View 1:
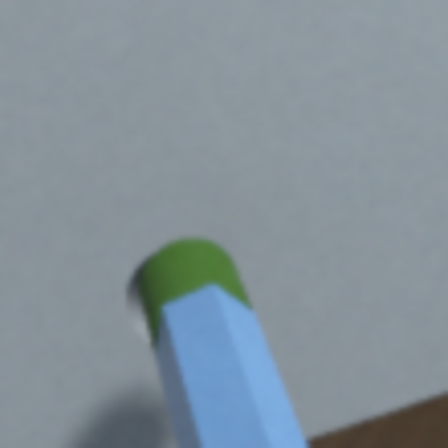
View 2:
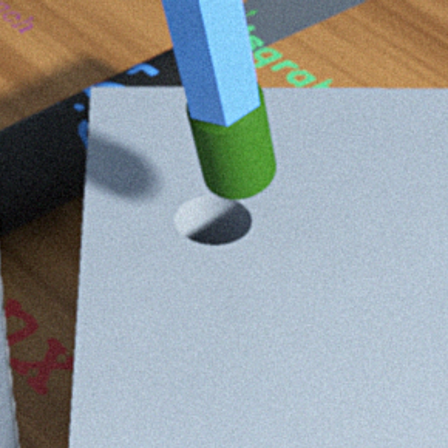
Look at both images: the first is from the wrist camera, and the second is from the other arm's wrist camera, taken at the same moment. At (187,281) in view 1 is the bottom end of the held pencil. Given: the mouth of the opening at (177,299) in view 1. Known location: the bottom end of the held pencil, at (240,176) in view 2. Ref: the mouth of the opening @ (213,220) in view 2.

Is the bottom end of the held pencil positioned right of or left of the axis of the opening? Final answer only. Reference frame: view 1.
Right
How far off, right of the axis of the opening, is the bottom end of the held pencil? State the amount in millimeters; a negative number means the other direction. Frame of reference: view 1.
2
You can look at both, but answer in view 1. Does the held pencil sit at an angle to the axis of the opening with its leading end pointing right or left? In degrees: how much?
15° left
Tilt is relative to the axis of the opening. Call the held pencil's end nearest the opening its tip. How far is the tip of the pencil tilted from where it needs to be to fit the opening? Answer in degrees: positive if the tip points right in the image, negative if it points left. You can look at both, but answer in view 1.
-15°
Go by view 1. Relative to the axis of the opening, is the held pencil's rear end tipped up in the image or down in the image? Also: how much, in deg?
7° down
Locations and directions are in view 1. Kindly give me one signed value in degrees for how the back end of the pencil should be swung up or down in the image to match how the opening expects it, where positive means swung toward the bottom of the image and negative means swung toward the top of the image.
-7°
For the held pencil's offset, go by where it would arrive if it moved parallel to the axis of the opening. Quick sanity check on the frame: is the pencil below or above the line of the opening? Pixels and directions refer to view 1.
Above
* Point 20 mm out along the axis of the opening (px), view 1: (135,356)
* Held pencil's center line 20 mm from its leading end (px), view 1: (215,366)
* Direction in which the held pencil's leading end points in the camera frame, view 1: [-0.29, -0.11, 0.95]
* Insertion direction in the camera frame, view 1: [-0.03, 0.00, 1.00]
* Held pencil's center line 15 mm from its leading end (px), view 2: (220,83)
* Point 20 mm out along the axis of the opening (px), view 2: (220,76)
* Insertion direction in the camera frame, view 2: [0.00, 0.66, 0.75]
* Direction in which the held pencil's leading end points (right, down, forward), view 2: [0.20, 0.48, 0.86]
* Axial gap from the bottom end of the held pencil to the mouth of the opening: 9 mm
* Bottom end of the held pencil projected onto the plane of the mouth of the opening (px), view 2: (236,238)
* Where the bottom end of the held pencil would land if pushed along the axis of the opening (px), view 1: (204,258)
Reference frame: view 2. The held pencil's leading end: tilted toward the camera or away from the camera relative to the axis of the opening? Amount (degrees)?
13° away
